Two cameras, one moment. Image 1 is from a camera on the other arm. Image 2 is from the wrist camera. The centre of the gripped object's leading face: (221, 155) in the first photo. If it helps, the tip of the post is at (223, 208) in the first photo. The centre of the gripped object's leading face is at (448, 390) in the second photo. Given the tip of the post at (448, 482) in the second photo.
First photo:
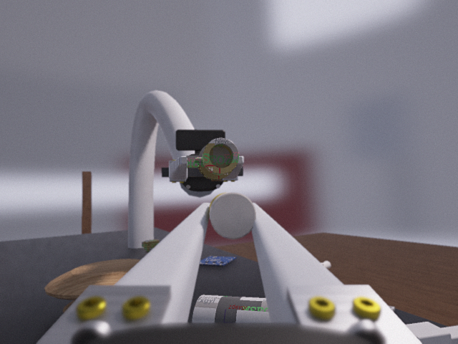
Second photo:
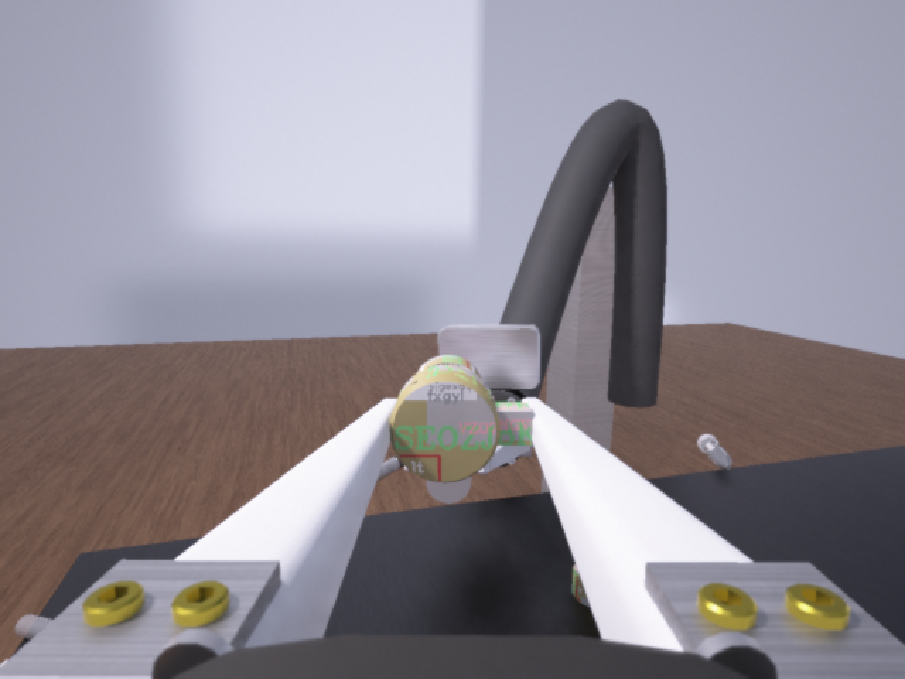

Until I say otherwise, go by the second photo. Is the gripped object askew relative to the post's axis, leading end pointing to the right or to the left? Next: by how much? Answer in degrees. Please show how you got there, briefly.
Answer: Leading end at (448, 390)
30 mm back along its center line: (445, 417)
If it were straight, that would be at (440, 417)
The difference has a component of 4.9 px to the right
At about 3.73 px/mm, that's 4.9 / 3.73 = 1.3 mm
Its back end leans asin(1.3 / 30) = 2° that way, so its leading end points to the left
Answer: 2 deg left
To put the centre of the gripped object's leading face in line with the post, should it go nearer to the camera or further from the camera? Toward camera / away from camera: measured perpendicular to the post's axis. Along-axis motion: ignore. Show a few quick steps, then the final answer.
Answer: Leading end at (448, 390), post at (448, 482)
Gap along the axis ≈ 3.7 mm
Pushed straight on, it lands at (449, 387)
Its miss has a component of 92.8 px nearer to the camera
Scale that way ≈ 2.87 px/mm
Offset = 92.8 / 2.87 = 32.3 mm
Answer: Further
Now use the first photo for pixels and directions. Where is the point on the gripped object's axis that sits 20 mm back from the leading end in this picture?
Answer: (217, 159)
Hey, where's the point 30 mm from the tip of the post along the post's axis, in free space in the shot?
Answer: (220, 205)
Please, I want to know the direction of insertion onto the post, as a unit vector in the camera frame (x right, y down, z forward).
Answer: [0.11, -0.07, -0.99]
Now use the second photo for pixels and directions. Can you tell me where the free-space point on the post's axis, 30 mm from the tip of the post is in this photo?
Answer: (441, 525)
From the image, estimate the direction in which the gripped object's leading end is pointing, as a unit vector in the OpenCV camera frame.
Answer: [0.02, -0.15, 0.99]
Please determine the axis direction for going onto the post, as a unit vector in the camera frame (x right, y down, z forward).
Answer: [0.06, -0.15, 0.99]
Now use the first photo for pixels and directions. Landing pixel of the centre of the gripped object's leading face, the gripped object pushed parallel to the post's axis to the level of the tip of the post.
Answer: (221, 155)
